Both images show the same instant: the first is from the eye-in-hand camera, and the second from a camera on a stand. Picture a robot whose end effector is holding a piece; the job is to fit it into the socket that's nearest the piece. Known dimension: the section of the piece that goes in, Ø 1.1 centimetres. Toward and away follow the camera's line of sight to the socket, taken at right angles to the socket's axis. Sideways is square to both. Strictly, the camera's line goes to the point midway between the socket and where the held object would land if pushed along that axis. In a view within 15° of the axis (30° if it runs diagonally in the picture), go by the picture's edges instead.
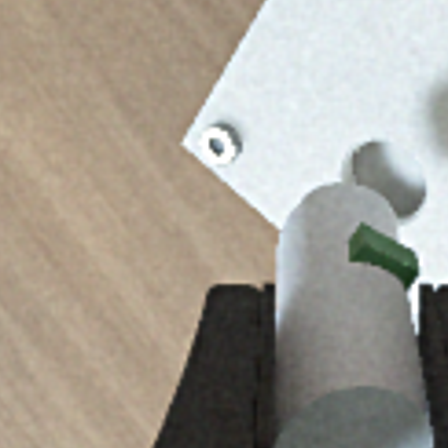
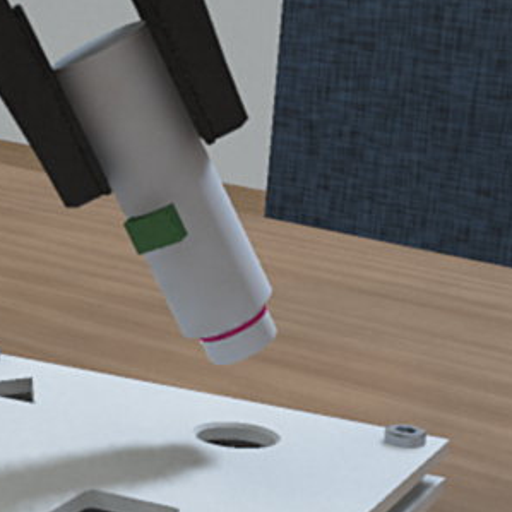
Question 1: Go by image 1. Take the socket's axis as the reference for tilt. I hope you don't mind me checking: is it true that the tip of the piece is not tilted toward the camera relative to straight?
Yes
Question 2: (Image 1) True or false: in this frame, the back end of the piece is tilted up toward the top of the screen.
False
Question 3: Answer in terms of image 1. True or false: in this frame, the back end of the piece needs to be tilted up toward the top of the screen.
True
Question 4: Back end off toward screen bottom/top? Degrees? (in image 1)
Toward screen bottom, 21°
